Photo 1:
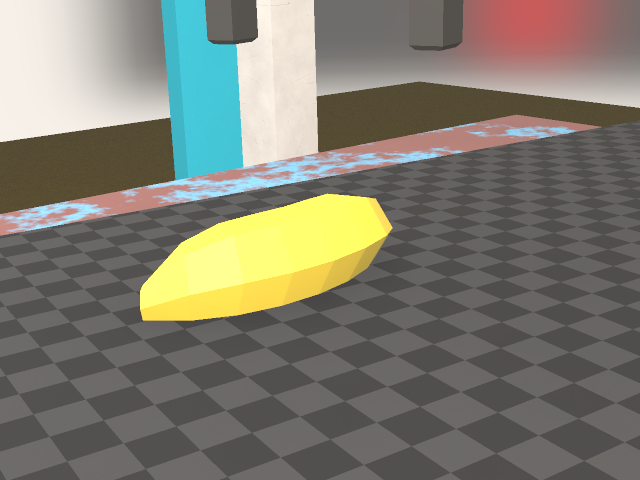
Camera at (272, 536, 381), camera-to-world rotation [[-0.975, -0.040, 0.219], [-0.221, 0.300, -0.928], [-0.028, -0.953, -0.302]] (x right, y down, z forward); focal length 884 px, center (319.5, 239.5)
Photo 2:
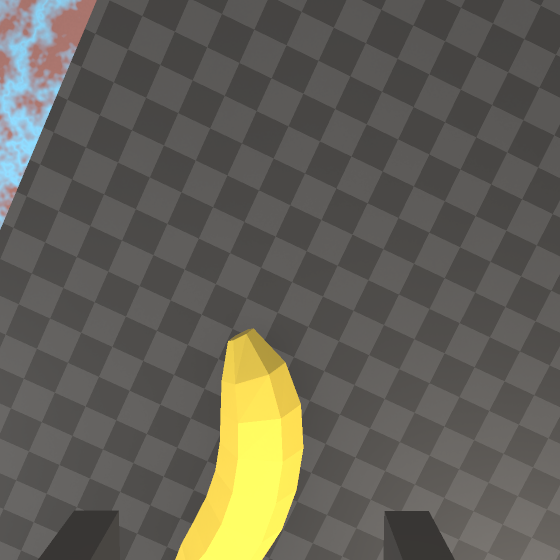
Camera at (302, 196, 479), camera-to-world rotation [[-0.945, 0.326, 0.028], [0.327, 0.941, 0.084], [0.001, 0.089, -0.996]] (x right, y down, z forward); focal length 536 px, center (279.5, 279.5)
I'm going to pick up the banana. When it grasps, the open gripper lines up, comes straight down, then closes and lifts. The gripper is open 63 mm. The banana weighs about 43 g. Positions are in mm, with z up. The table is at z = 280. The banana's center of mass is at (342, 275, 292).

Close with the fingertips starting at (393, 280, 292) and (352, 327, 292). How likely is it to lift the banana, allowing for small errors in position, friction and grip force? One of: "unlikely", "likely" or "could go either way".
could go either way
